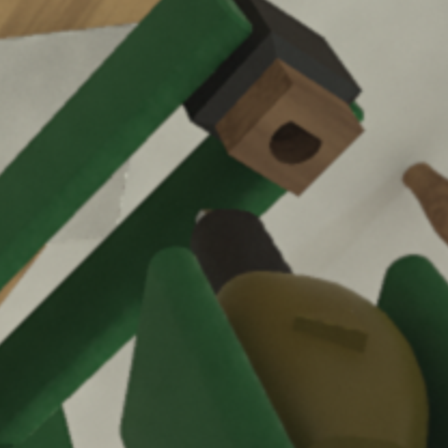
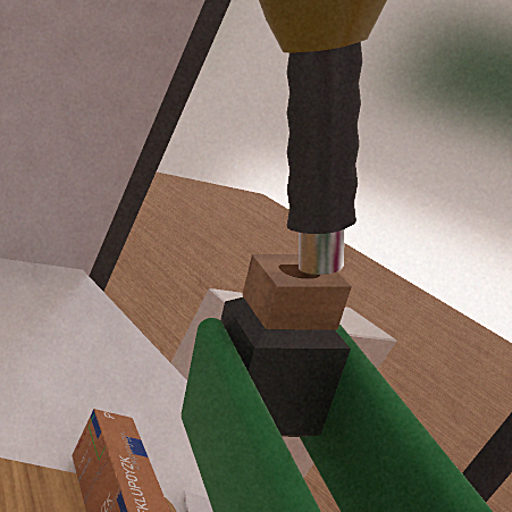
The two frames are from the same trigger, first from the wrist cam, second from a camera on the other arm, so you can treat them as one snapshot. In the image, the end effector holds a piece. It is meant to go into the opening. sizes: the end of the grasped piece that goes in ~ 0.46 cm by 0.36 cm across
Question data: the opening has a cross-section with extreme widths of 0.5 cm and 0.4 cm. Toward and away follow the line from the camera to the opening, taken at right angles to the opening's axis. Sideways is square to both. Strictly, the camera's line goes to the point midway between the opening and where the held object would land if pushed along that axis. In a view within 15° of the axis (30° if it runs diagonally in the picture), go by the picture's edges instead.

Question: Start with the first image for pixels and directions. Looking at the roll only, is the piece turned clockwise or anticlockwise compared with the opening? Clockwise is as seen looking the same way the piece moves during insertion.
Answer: Anticlockwise

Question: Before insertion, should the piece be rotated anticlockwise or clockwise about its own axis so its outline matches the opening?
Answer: Clockwise

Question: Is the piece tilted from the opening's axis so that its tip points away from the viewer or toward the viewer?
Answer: Away

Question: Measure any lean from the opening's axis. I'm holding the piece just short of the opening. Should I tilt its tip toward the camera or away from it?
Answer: Toward the camera.

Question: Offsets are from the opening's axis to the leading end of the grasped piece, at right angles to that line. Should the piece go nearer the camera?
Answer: Yes

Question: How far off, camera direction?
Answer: 1.7 mm too far from the camera.
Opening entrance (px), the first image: (296, 142)
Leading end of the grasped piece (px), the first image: (219, 223)
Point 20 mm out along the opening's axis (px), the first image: (357, 247)
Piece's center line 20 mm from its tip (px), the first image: (257, 295)
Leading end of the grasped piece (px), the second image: (320, 267)
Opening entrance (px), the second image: (299, 269)
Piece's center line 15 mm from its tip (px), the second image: (322, 133)
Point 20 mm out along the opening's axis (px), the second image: (344, 111)
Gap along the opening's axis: 5.1 mm
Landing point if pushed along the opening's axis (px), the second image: (308, 306)
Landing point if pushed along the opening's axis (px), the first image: (208, 197)
